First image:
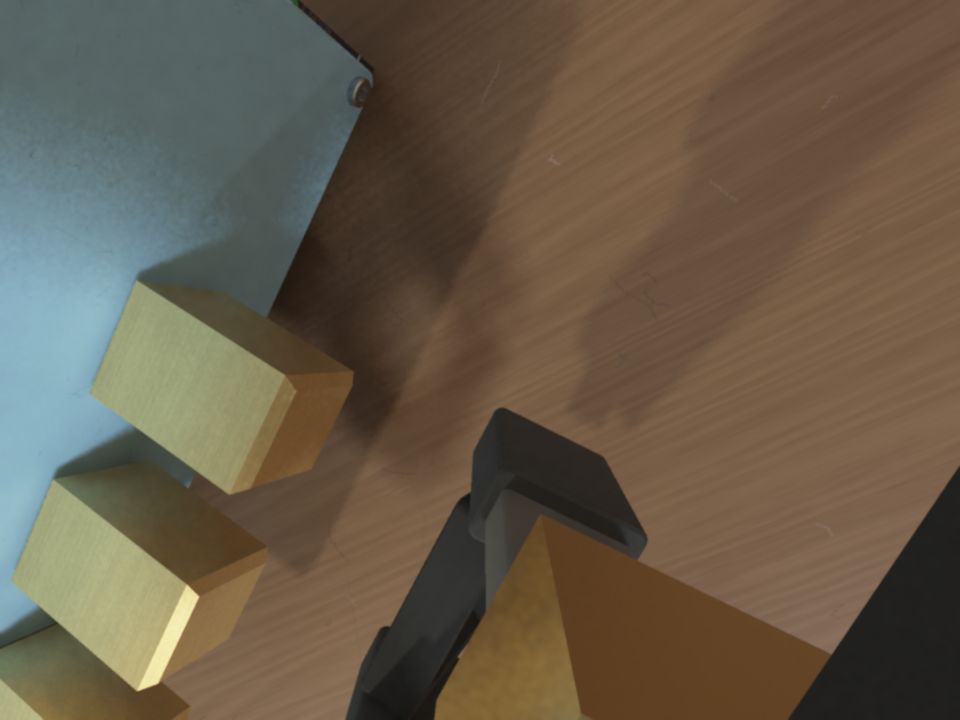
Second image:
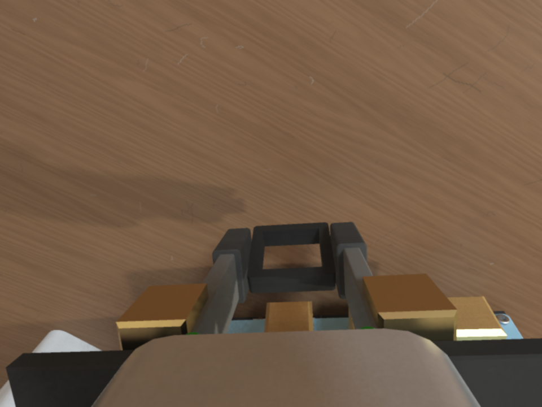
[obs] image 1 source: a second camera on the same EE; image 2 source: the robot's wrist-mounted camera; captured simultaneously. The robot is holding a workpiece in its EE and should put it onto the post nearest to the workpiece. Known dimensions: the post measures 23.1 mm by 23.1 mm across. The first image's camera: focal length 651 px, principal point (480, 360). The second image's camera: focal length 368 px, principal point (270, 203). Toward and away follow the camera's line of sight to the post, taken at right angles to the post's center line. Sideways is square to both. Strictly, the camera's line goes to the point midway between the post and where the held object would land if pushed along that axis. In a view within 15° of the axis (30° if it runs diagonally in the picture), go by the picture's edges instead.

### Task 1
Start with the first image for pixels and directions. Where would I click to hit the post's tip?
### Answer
(304, 433)

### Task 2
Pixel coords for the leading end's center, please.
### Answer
(448, 560)

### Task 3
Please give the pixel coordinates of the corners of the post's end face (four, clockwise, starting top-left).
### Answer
(296, 391), (352, 385), (311, 469), (250, 488)

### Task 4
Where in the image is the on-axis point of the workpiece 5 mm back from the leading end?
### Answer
(472, 577)

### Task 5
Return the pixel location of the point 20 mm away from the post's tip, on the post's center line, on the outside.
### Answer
(392, 492)

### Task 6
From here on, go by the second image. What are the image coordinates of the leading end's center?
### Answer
(292, 263)

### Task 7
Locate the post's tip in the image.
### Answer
(288, 316)

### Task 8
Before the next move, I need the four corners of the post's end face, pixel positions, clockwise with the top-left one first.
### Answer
(270, 302), (307, 301), (309, 332), (267, 333)

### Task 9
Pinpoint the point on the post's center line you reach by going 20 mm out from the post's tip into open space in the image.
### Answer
(285, 286)

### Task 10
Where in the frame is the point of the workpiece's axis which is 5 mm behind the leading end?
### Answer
(291, 254)

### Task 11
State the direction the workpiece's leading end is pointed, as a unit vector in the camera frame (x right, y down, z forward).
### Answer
[0.10, 0.85, 0.53]

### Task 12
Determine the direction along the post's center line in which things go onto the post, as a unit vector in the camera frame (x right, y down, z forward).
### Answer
[0.10, 0.85, 0.51]

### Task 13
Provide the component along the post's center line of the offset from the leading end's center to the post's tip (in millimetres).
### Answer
35

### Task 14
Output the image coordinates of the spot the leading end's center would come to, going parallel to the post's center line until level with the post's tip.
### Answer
(297, 318)

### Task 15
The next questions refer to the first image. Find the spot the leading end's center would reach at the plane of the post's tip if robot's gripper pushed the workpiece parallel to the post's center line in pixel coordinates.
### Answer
(291, 454)

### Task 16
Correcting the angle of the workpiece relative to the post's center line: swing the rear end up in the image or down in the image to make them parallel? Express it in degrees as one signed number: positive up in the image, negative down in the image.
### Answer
0
